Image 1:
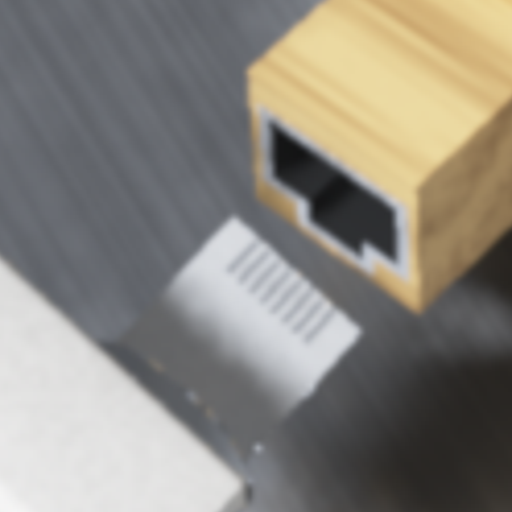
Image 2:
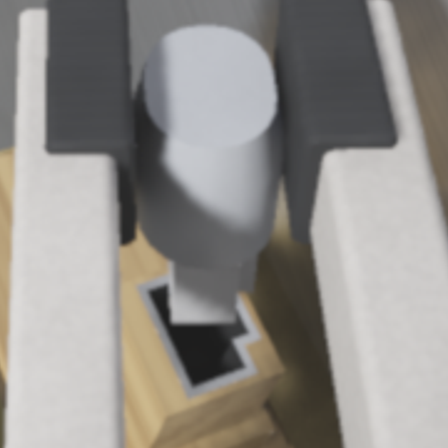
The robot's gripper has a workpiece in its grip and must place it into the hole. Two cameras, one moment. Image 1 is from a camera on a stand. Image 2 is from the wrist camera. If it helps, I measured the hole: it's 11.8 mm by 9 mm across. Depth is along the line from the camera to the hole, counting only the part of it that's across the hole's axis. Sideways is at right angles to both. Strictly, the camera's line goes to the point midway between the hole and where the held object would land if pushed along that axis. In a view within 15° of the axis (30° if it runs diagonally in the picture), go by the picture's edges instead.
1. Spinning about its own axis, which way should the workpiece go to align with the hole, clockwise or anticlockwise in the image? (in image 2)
It should go anticlockwise.
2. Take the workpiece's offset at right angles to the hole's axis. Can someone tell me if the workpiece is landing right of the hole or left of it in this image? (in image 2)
It's landing left of it.
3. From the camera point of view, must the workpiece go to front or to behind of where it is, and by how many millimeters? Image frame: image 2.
To front, 1.9 mm
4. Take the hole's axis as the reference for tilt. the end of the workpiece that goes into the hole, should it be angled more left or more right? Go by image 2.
left
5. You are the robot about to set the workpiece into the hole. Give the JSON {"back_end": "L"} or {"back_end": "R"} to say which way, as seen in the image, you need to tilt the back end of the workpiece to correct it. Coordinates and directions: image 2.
{"back_end": "R"}
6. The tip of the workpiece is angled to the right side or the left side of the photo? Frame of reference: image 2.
It is angled to the right side.
